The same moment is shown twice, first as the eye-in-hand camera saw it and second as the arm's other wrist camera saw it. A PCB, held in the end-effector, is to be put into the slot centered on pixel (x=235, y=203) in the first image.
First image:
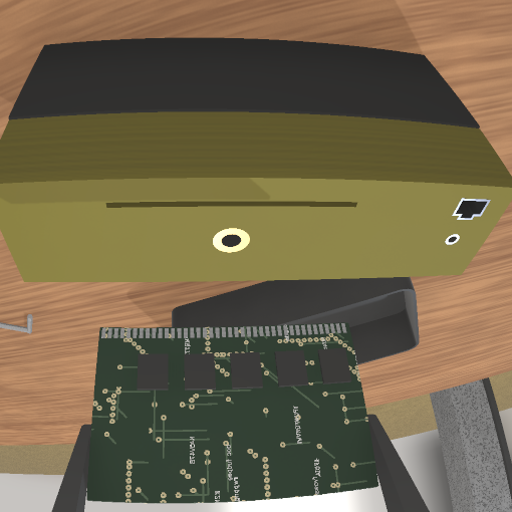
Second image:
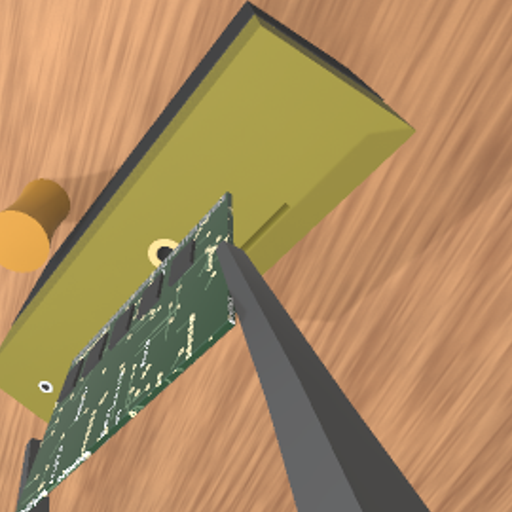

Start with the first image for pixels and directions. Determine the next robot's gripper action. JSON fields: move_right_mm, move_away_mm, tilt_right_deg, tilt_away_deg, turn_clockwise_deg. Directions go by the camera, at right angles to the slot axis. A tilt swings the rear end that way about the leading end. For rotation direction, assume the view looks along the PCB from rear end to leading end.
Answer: {"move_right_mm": 6.4, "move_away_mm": -24.4, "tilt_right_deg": 0, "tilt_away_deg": 0, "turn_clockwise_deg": 0}
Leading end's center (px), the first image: (227, 327)
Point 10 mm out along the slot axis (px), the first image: (238, 227)
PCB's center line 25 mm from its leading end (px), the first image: (232, 400)
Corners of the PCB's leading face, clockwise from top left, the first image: (105, 327), (343, 322), (341, 324), (106, 329)
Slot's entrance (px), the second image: (207, 284)
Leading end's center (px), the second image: (143, 286)
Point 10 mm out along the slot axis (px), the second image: (206, 301)
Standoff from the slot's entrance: 30.4 mm
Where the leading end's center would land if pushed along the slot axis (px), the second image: (155, 238)
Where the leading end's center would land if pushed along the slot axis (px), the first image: (221, 252)
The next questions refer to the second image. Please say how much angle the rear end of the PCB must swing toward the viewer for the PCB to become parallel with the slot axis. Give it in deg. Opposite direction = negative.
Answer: 0.0
